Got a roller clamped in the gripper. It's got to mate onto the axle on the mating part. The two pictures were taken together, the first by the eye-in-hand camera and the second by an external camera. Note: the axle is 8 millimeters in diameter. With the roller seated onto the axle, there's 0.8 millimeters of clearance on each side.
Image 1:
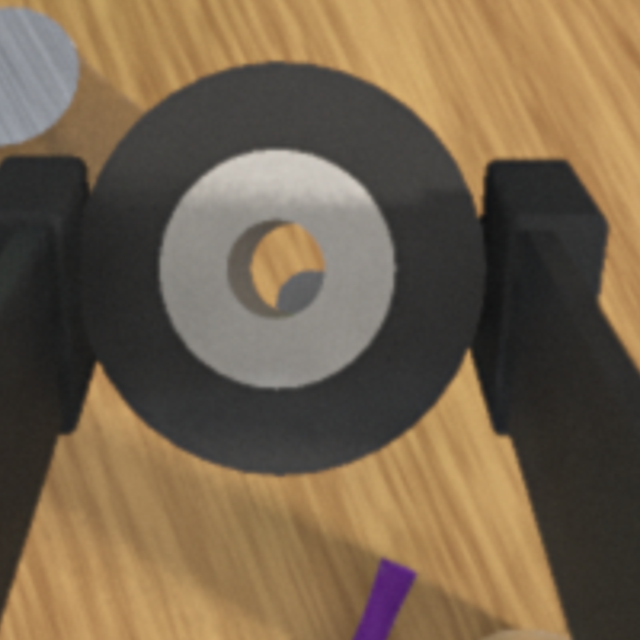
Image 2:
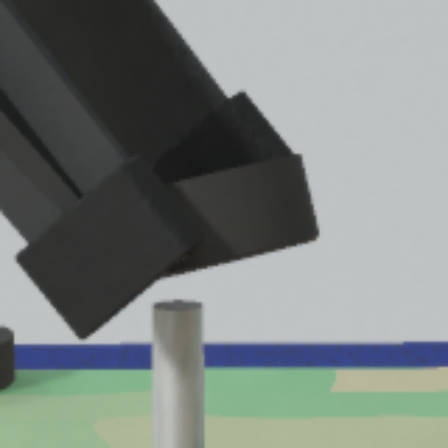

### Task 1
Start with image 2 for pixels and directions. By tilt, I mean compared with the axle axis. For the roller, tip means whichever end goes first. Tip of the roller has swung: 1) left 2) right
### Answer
2

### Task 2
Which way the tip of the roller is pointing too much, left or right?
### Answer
It points too much to the right.

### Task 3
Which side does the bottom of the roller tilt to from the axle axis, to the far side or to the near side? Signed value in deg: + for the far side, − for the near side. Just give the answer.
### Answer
-10

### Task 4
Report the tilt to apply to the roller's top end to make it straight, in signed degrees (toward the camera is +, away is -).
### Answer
+10°

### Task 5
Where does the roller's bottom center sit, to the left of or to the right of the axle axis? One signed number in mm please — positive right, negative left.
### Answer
2.9

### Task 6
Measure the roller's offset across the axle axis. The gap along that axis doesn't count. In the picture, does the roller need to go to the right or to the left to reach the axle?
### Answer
It needs to go to the left.

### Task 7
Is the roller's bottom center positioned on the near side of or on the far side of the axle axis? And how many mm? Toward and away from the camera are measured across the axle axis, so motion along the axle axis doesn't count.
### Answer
Far side, 0.6 mm
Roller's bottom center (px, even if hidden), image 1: x=295, y=268
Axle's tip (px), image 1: x=311, y=304
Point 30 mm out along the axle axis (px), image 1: x=296, y=219
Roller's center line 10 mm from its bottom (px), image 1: x=281, y=269
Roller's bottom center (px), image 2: x=196, y=269
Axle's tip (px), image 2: x=177, y=305
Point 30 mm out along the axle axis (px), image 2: x=176, y=112
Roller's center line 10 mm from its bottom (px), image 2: x=181, y=206
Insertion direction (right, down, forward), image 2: [0.00, 0.96, 0.30]
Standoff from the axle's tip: 5.6 mm
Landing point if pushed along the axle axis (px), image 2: x=196, y=304
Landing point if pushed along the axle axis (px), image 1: x=298, y=282

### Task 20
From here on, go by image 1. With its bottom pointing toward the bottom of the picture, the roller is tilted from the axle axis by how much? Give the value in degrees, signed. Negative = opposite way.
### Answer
-16
